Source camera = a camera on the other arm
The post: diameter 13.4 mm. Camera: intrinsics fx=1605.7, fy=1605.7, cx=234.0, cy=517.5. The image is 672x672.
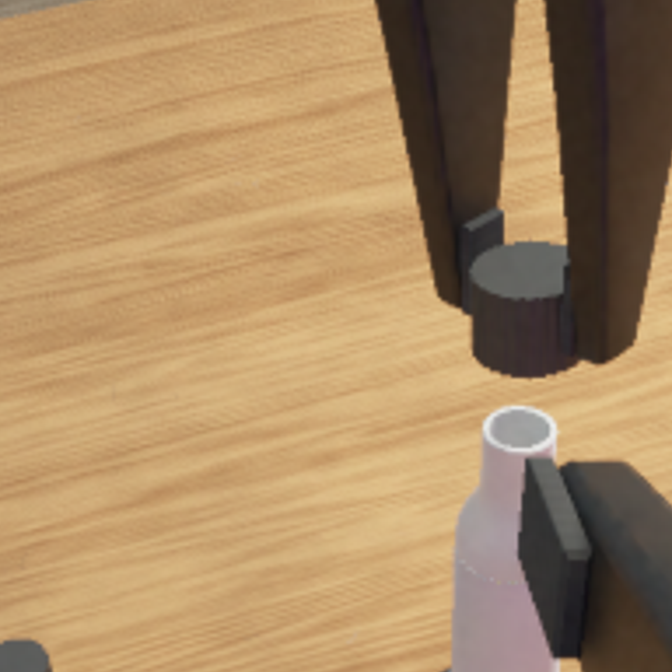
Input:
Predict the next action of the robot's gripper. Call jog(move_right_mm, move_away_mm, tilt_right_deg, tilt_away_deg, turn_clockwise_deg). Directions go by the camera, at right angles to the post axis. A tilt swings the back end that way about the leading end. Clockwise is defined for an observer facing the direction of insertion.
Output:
jog(-0.8, -1.1, 3, -5, 0)
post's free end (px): (519, 428)
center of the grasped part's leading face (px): (529, 347)
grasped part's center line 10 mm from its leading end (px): (529, 297)
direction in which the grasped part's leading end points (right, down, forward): [0.11, 0.79, 0.60]
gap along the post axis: 17 mm
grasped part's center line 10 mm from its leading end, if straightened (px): (532, 300)
